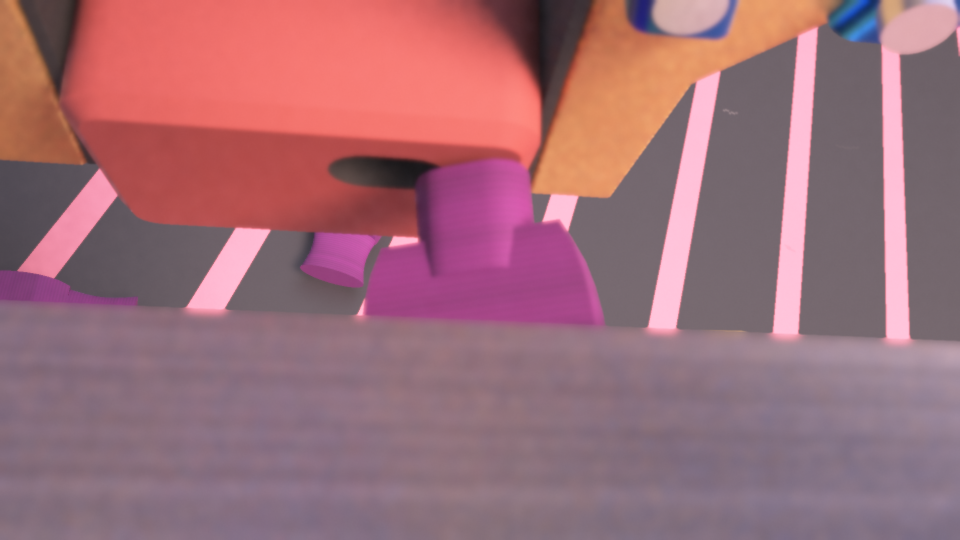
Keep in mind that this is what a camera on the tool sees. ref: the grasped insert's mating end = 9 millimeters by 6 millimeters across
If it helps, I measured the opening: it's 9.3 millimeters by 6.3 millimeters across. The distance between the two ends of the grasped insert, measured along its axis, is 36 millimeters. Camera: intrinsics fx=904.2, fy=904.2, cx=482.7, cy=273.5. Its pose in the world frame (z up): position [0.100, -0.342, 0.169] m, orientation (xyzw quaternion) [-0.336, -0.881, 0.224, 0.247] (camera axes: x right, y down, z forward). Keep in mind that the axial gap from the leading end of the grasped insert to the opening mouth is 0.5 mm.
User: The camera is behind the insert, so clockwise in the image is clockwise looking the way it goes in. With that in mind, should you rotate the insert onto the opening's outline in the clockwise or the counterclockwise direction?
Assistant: Rotate it in the clockwise direction.

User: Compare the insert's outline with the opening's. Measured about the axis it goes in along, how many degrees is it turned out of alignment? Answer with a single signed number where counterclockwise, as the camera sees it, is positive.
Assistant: +24 degrees

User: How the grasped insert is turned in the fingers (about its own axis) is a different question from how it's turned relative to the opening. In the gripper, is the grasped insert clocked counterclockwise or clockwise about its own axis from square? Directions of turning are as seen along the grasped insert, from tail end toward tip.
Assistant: counterclockwise

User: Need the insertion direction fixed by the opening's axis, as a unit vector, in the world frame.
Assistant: [-0.63, -0.70, 0.32]

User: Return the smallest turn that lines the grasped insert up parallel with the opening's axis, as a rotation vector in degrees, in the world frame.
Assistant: [-2, -1, -5]

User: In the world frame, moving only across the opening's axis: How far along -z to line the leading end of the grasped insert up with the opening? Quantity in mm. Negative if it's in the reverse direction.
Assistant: 2

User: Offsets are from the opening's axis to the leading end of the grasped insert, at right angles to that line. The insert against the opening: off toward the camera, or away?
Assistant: toward the camera

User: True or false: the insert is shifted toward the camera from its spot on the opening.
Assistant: True

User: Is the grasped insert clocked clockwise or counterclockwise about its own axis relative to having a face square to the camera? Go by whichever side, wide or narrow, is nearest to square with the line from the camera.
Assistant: counterclockwise
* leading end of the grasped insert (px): (471, 177)
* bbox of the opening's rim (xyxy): [328, 155, 447, 189]
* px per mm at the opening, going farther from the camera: 5.0
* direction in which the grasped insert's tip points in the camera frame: [-0.08, -0.96, 0.27]
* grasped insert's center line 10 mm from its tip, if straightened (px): (469, 302)
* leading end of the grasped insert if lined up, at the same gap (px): (387, 179)
